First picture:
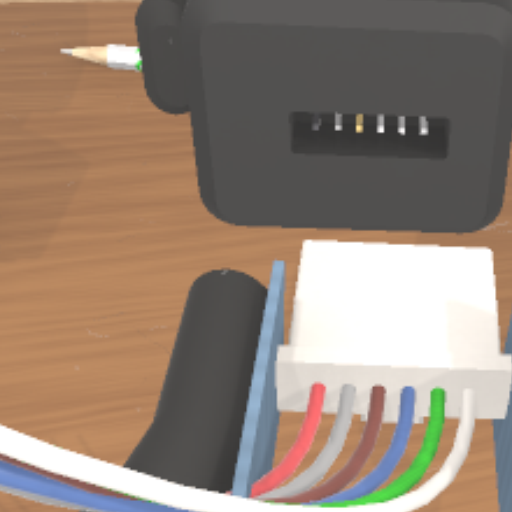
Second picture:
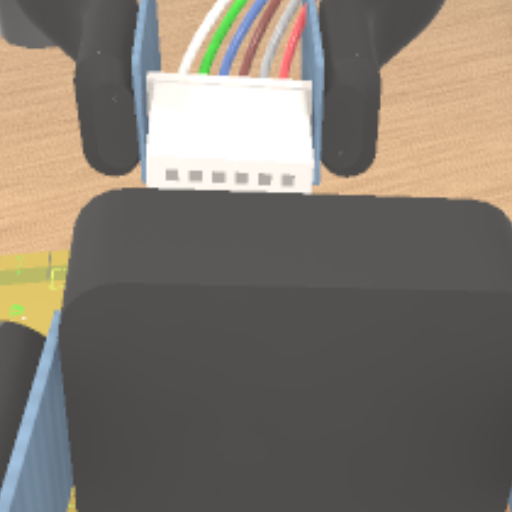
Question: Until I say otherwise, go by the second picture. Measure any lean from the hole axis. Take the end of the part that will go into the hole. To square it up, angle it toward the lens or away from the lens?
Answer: Toward the lens
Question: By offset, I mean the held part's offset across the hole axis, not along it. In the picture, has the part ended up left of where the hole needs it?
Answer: Yes
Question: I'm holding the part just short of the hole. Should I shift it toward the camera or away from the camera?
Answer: I should shift it away from the camera.
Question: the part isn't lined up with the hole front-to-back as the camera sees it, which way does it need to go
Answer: back, away from the camera
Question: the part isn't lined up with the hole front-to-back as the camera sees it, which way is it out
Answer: forward, toward the camera
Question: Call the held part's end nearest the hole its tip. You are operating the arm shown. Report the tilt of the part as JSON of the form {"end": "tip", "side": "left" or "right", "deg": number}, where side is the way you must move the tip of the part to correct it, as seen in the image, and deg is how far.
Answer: {"end": "tip", "side": "right", "deg": 2}
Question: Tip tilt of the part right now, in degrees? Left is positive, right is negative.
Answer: +2°
